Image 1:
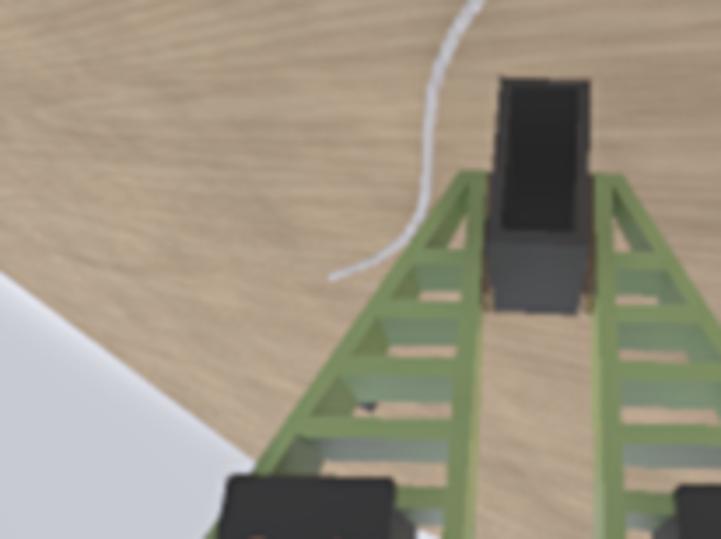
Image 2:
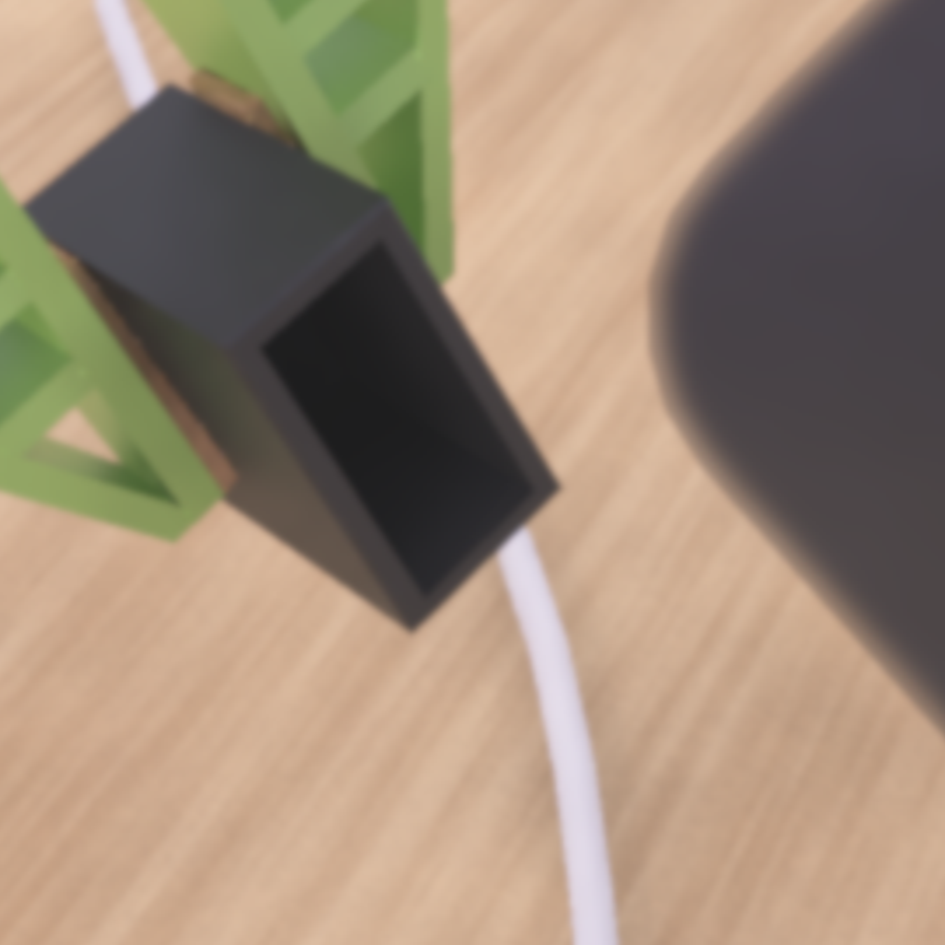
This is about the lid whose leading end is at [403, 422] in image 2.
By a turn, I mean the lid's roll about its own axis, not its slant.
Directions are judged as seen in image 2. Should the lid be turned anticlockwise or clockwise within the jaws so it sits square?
Anticlockwise
